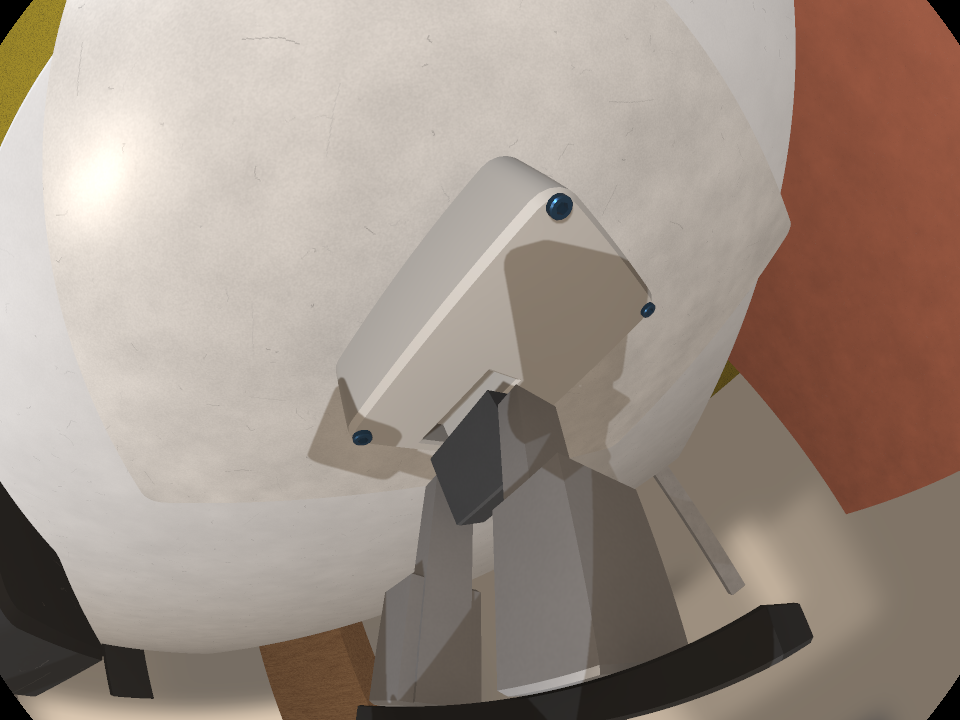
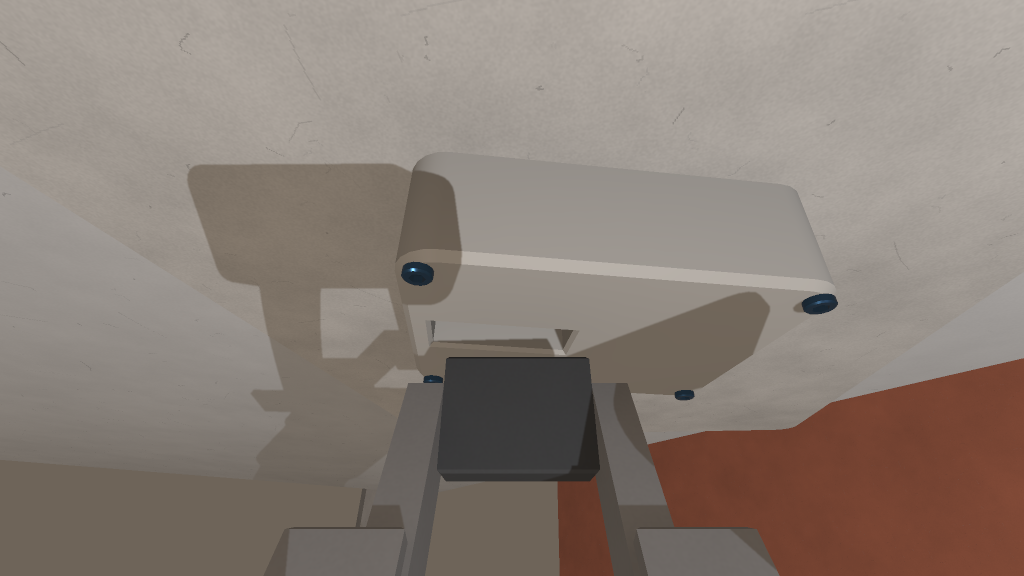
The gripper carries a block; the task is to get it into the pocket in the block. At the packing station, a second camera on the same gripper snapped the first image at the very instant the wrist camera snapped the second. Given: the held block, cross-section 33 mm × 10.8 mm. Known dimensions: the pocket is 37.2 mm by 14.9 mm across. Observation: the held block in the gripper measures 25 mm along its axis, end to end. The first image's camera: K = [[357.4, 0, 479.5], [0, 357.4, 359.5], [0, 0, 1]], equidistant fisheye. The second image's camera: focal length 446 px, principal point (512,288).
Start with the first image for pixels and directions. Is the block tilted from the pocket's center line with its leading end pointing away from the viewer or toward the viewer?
Away
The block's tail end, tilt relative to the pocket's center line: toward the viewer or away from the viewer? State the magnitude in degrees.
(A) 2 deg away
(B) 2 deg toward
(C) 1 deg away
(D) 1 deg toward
B
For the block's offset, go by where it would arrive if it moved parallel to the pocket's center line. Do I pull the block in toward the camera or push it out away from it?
Push it out away from the camera, 9.4 mm.
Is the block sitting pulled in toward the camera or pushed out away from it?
Pulled in toward the camera, 9.4 mm.
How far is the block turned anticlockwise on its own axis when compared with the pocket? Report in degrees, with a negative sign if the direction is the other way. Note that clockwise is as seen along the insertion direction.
6
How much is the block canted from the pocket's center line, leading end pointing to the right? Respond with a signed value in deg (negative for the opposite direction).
0
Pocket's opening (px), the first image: (468,412)
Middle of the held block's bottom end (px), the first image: (469,427)
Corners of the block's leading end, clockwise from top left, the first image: (487,390), (510,394), (455,457), (432,456)
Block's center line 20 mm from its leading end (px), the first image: (495,481)
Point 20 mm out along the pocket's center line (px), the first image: (492,460)
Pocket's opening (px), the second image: (500,338)
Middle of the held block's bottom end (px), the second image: (517,365)
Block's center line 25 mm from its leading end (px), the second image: (518,475)
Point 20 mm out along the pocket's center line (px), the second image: (497,413)
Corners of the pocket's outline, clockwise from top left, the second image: (429,322), (574,331), (562,353), (432,345)
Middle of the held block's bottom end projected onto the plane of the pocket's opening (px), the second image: (518,325)
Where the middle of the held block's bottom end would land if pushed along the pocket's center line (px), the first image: (457,401)
